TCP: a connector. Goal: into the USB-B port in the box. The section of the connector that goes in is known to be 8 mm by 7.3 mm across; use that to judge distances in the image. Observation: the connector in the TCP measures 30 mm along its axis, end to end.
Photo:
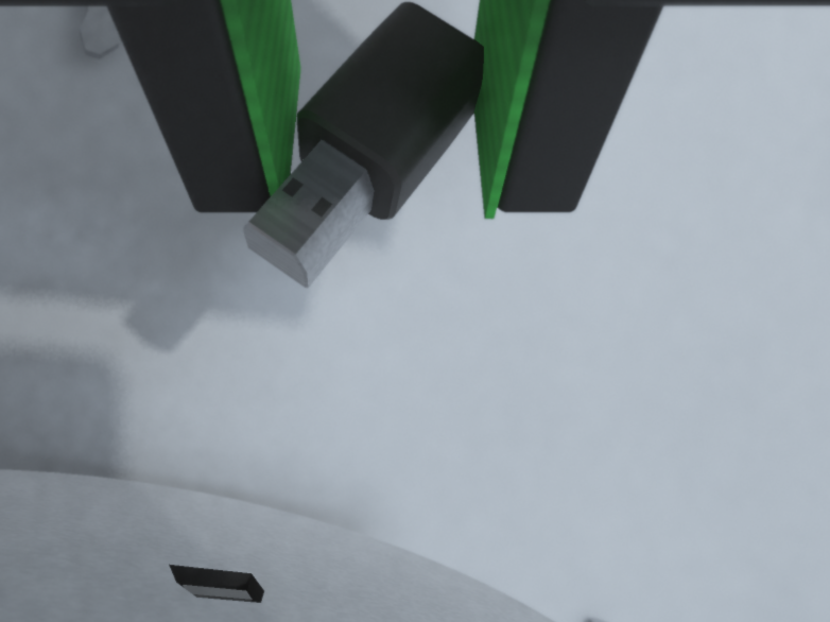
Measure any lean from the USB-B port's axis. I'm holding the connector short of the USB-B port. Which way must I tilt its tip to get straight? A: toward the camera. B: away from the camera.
B
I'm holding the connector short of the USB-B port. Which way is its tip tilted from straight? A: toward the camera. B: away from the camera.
A
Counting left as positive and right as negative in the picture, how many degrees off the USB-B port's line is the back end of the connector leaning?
-22°
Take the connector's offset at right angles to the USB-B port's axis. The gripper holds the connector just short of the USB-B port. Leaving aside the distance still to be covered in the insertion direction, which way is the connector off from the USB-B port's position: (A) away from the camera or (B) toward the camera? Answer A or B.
B
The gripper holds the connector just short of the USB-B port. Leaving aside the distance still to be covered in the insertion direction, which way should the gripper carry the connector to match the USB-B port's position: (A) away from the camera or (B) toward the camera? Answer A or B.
A
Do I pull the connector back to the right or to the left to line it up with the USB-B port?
right
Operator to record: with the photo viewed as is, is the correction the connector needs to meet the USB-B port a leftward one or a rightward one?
Rightward
